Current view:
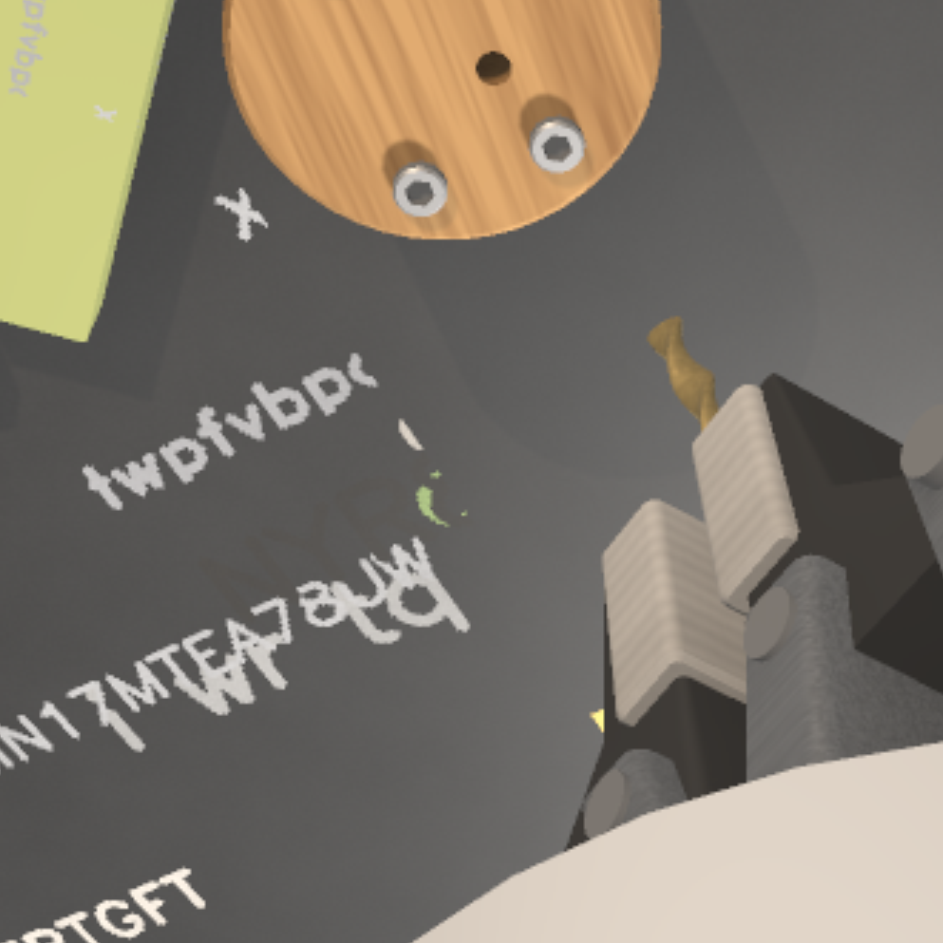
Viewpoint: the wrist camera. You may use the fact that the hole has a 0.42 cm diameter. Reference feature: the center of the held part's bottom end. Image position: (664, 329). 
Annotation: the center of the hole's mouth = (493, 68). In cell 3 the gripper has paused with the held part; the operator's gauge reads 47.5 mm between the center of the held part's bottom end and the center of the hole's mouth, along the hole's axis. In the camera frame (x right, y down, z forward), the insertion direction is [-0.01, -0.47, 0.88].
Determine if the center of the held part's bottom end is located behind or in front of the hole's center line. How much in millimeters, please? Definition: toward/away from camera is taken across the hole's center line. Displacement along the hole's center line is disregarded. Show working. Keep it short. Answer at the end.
Leading end at (664, 329), hole at (493, 68)
Gap along the axis ≈ 47.5 mm
Pushed straight in, it lands at (627, 127)
Its miss has a component of 72.3 px away from the viewer
Scale that way ≈ 7.94 px/mm
Offset = 72.3 / 7.94 = 9.1 mm
Answer: 9.1 mm behind
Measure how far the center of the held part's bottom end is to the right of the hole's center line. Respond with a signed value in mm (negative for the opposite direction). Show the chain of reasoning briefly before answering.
Leading end at (664, 329), hole at (493, 68)
Gap along the axis ≈ 47.5 mm
Pushed straight in, it lands at (627, 127)
Its miss has a component of 127.5 px to the right
Scale that way ≈ 8.54 px/mm
Offset = 127.5 / 8.54 = 14.9 mm
Answer: 14.9
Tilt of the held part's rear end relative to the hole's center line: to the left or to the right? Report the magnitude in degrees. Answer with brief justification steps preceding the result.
Leading end at (664, 329)
10 mm back along its center line: (697, 389)
If it were straight, that would be at (674, 386)
The difference has a component of 22.9 px to the right
At about 11.42 px/mm, that's 22.9 / 11.42 = 2.0 mm
Its rear end leans asin(2.0 / 10) = 12° that way, so its leading end points to the left
Answer: 12 degrees right
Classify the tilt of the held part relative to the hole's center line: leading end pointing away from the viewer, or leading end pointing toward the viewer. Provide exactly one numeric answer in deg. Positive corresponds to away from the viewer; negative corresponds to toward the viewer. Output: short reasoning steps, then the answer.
Leading end at (664, 329)
10 mm back along its center line: (697, 389)
If it were straight, that would be at (674, 386)
The difference has a component of 6.2 px away from the viewer
At about 9.62 px/mm, that's 6.2 / 9.62 = 0.6 mm
Its rear end leans asin(0.6 / 10) = 3° that way, so its leading end points toward the viewer
Answer: -3
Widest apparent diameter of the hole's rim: 36 px
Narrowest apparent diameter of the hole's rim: 34 px
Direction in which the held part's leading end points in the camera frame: [-0.21, -0.50, 0.84]
